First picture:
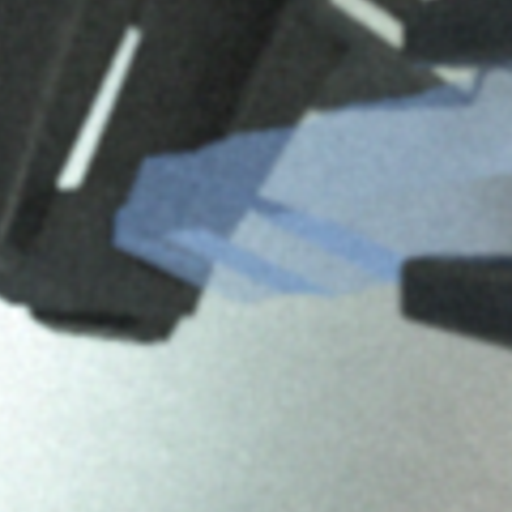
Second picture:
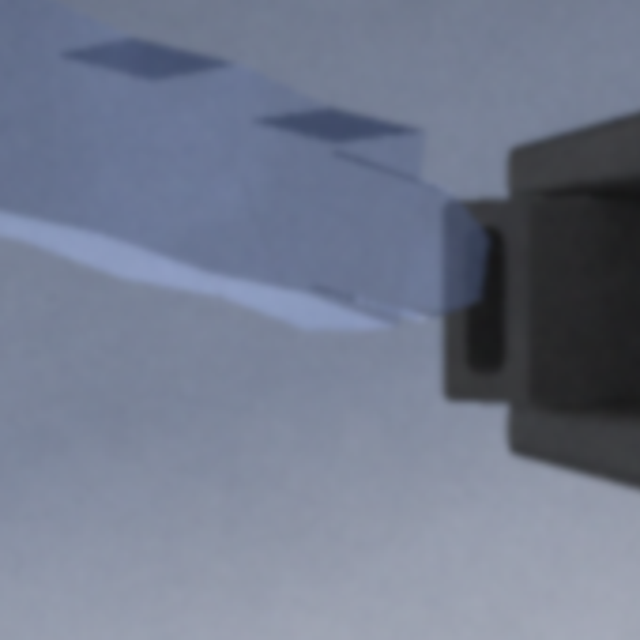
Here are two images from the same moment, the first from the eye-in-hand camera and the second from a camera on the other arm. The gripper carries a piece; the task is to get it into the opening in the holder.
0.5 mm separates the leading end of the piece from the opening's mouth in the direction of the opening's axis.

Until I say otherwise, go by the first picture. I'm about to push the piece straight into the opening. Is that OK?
No. Tilt the piece's rear end 5° down in the image and 11° away from the camera, pivoting on its leading end. Move the piece 0.7 mm down in the image and 1.6 mm away from the camera. Then slide it straight in.
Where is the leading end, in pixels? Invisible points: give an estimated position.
(138, 242)
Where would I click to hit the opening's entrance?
(151, 252)
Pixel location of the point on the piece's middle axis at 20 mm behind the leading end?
(284, 216)
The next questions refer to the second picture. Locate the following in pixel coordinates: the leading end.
(477, 268)
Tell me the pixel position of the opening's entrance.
(485, 301)
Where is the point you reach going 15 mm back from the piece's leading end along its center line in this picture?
(263, 200)
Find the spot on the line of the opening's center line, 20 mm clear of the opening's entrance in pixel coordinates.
(190, 301)
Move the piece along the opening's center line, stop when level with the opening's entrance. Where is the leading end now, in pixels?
(484, 268)
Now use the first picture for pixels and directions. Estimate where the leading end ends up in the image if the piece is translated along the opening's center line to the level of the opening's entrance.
(133, 241)
